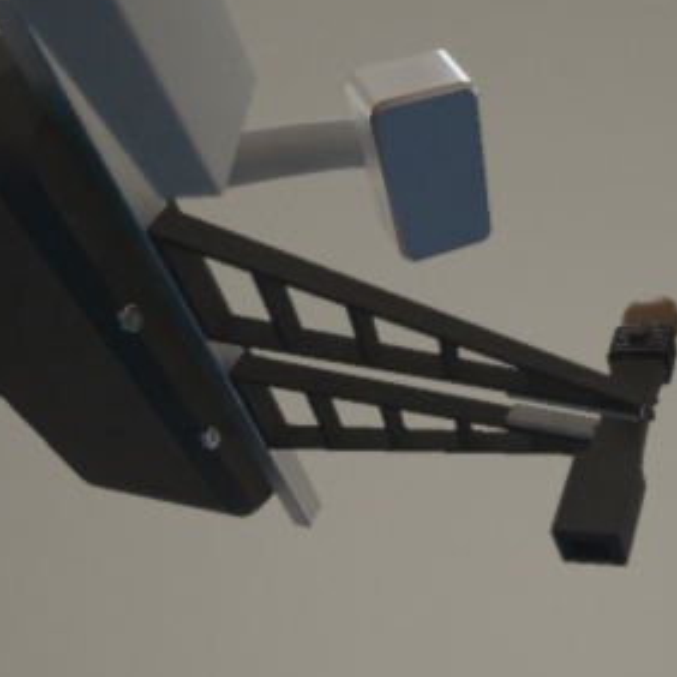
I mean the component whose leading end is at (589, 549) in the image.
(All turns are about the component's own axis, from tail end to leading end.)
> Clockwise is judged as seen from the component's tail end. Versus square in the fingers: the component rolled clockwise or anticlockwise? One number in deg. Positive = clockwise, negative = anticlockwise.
13.9
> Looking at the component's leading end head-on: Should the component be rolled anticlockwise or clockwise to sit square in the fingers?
clockwise
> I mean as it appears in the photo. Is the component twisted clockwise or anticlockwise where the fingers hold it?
anticlockwise
